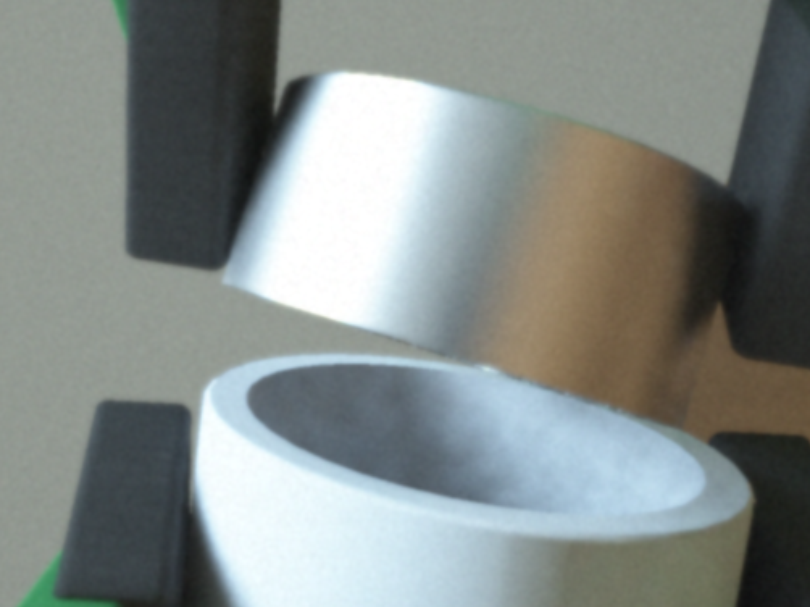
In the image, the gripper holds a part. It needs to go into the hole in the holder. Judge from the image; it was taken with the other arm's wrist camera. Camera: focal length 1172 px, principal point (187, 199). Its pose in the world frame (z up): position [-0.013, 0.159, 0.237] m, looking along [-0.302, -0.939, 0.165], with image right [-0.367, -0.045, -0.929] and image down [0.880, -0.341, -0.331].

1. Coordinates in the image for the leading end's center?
(440, 353)
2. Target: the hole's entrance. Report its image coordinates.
(466, 425)
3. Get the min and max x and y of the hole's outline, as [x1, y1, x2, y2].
[247, 363, 705, 514]
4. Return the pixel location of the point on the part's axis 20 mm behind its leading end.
(500, 157)
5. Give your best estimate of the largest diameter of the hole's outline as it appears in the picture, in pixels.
467 px
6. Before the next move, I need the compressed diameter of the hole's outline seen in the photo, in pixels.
125 px
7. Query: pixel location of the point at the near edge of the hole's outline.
(459, 500)
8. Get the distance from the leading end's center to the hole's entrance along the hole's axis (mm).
8 mm
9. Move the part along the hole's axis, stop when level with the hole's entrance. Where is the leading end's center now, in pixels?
(429, 433)
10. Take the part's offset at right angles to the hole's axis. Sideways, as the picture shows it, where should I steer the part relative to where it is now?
Further right
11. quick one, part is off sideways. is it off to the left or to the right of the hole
to the left
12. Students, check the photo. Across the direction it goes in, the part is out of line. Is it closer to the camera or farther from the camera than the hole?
Closer
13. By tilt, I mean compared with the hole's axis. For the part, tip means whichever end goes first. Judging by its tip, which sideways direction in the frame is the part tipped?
Left
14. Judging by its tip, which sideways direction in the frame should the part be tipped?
Right
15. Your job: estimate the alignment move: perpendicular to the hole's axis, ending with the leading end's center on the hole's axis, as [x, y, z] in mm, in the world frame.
[-2.8, -3.9, -3.6]
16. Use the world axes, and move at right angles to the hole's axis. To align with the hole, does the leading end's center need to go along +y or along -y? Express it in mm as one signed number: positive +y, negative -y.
-4
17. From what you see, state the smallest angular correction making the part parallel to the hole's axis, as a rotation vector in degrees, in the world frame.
[2, 9, -12]
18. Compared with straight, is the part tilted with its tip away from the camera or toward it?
It's tilted with its tip toward the camera.
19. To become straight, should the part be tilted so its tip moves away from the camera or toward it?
It should be tilted so its tip moves away from the camera.
